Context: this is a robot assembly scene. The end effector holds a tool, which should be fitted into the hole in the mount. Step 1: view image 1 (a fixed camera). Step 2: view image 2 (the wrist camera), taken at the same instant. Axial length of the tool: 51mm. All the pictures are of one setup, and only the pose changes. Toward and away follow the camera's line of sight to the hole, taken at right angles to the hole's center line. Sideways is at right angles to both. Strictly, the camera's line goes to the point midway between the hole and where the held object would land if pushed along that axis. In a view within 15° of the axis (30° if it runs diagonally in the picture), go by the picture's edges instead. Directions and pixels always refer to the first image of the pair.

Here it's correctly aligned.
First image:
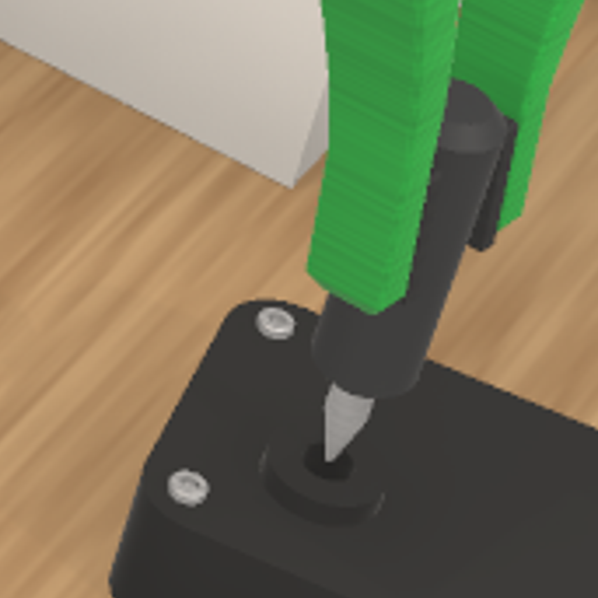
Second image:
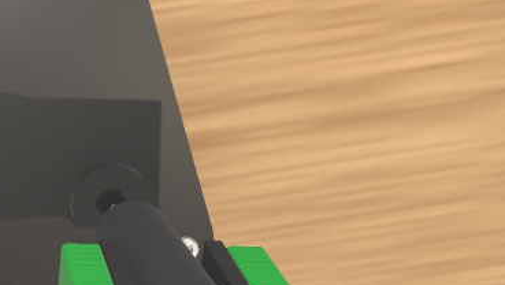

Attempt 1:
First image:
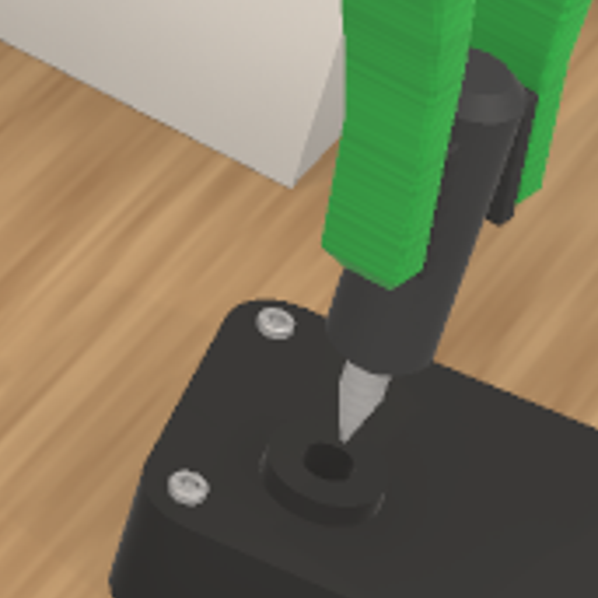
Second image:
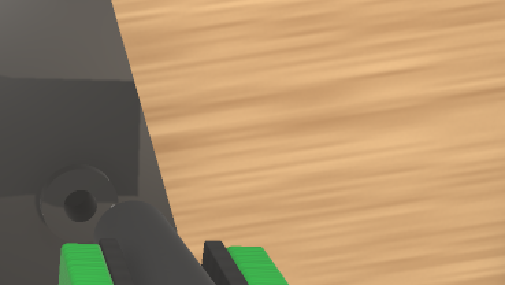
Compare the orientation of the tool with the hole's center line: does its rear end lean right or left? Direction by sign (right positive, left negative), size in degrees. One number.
0.0
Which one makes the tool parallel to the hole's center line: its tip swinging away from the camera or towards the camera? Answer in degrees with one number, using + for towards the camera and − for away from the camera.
0.0
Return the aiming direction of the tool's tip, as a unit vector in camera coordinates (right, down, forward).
[-0.15, 0.81, 0.57]

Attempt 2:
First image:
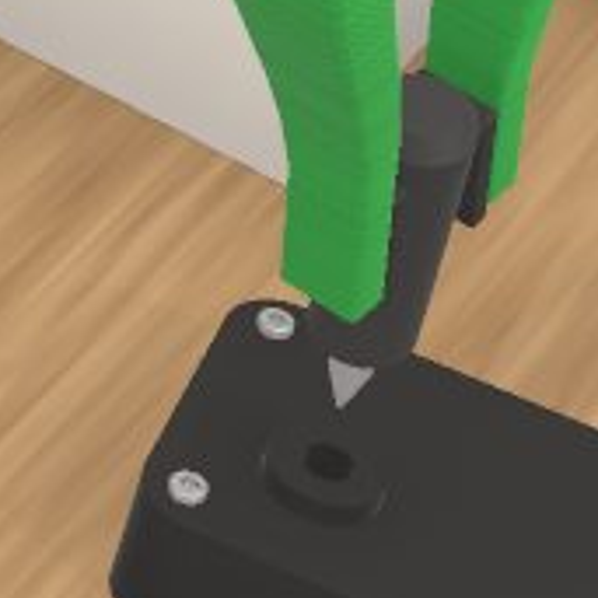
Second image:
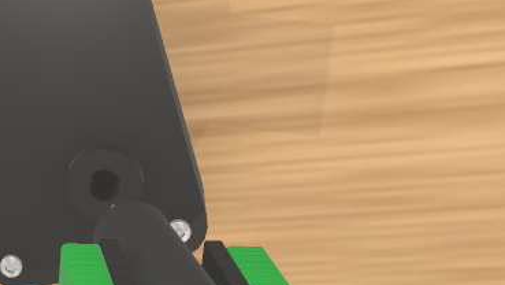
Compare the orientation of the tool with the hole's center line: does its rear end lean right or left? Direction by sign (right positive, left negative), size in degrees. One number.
-2.1
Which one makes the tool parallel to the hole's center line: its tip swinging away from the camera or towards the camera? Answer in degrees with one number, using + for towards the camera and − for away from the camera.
14.2
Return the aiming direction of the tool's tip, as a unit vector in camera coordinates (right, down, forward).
[-0.02, 0.67, 0.74]

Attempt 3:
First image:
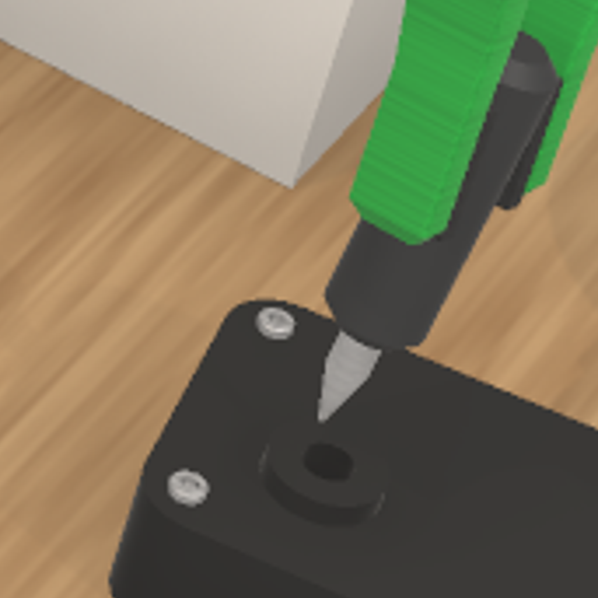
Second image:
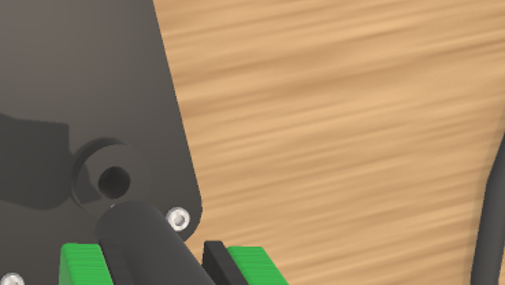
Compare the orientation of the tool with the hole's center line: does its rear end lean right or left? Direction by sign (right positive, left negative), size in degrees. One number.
6.6
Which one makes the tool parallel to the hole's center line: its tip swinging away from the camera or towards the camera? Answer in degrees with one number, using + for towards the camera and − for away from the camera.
-9.2
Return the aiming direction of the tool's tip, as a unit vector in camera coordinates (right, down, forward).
[-0.31, 0.83, 0.46]

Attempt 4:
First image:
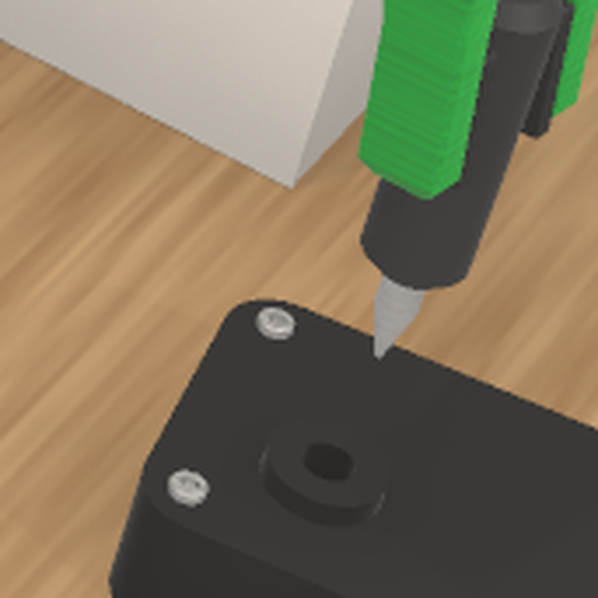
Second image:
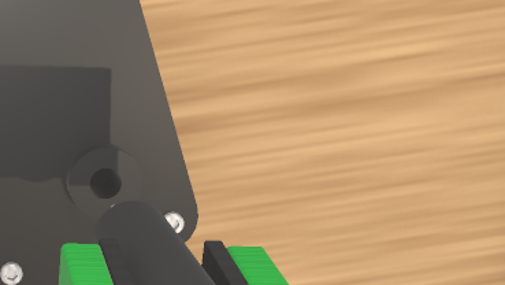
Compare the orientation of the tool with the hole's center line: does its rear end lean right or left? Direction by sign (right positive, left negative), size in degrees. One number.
0.0
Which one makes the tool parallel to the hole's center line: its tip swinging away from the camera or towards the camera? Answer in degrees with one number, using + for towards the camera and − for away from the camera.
0.0
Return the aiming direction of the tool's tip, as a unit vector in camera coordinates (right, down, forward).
[-0.15, 0.81, 0.57]

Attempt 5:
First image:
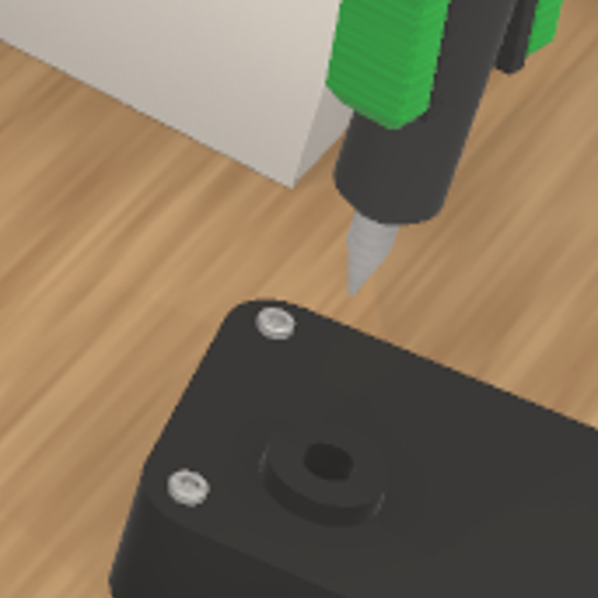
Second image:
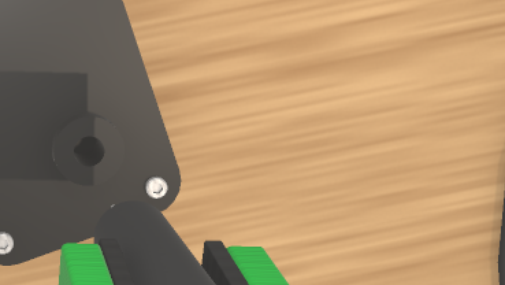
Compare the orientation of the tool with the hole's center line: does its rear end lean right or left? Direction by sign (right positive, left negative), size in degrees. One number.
0.0
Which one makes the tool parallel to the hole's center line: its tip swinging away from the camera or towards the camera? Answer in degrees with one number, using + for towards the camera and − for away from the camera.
0.0
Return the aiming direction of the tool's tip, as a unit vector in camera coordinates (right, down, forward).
[-0.15, 0.81, 0.57]
